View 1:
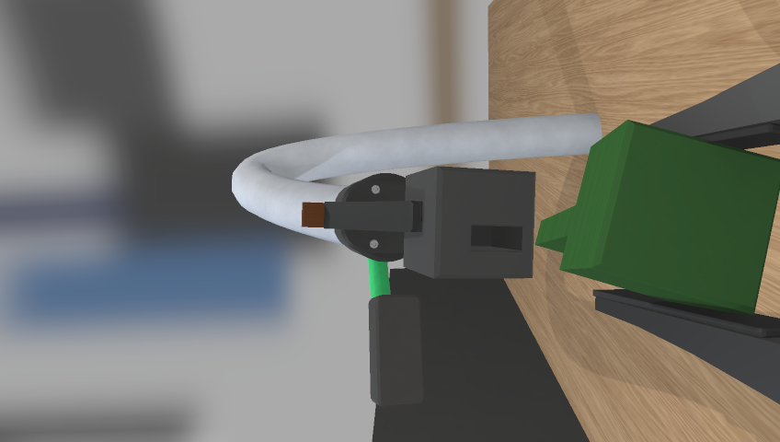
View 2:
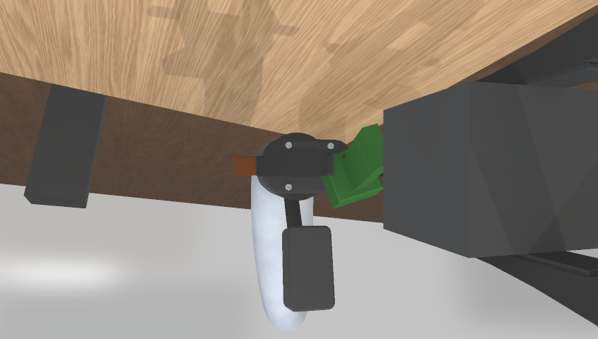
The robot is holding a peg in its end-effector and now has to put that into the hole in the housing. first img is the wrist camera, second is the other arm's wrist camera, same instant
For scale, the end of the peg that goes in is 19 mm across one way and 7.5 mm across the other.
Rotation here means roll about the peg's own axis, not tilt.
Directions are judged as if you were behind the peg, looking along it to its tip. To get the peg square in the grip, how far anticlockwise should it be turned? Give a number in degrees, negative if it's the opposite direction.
14.6

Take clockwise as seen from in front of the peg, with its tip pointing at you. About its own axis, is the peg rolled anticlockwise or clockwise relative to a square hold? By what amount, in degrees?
Anticlockwise, 14.6°
